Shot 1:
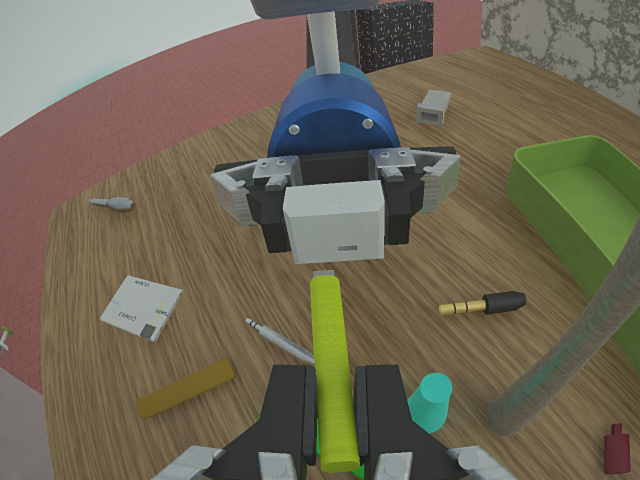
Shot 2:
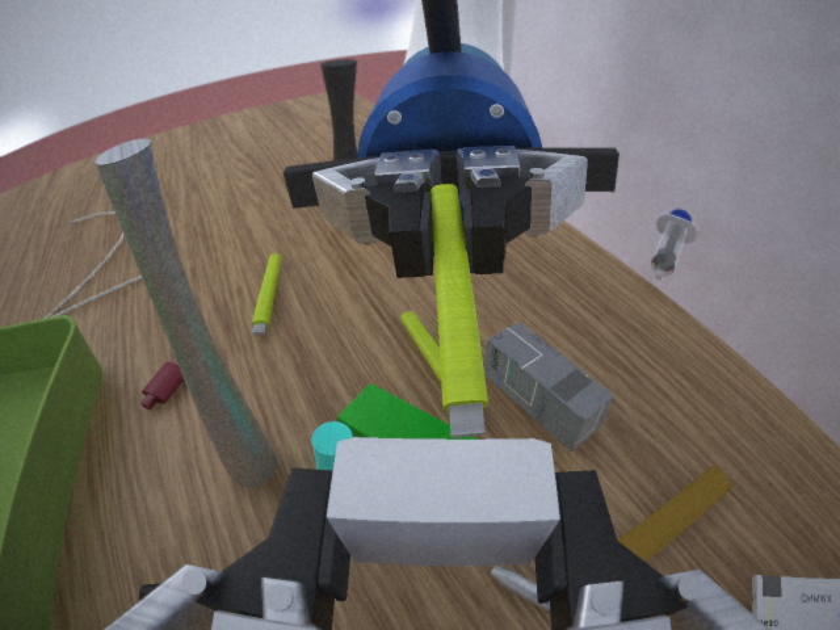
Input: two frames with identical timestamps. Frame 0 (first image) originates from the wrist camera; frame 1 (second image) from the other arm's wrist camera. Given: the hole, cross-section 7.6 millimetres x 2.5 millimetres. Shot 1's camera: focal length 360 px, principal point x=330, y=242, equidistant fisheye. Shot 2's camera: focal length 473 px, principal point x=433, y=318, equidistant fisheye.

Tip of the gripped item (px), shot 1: x=323, y=272
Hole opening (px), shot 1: x=347, y=248
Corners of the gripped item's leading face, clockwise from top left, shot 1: x=313, y=270, x=334, y=269, x=334, y=274, x=313, y=276
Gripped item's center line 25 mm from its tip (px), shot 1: x=327, y=318
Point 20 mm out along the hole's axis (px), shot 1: x=349, y=289
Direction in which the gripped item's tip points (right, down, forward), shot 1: [-0.06, -0.48, 0.87]
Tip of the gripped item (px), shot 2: x=468, y=435
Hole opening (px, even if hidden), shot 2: x=426, y=479
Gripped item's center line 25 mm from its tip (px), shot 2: x=458, y=334
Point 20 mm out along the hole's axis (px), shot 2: x=428, y=398
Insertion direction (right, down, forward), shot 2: [-0.02, 0.72, -0.69]
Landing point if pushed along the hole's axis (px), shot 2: x=469, y=481
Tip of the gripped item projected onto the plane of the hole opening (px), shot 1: x=324, y=251

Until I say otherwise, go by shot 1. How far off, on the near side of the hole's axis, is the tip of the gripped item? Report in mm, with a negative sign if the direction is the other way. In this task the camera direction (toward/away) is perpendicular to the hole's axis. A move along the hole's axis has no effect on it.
-1.4

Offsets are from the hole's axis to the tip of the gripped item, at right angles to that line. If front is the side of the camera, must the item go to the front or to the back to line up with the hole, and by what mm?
To the front, 1.4 mm.

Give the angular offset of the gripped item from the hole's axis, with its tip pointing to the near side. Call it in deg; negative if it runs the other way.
-13

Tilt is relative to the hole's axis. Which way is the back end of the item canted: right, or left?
It's canted right.

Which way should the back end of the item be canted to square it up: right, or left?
It should be canted left.

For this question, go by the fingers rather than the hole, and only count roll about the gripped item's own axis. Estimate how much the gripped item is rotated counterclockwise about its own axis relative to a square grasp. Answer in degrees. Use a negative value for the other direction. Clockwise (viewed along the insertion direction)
1

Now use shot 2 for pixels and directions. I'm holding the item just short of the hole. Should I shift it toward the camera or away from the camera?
I should shift it toward the camera.

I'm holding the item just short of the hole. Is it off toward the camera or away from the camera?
It's off away from the camera.

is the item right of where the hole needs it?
yes

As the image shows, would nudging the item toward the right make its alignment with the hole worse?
Yes
